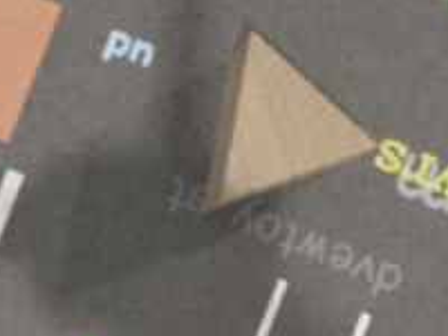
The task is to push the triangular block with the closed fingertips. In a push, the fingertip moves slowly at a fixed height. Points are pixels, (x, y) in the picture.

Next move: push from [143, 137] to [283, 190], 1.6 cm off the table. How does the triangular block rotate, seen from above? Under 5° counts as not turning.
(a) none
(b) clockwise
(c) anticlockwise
c
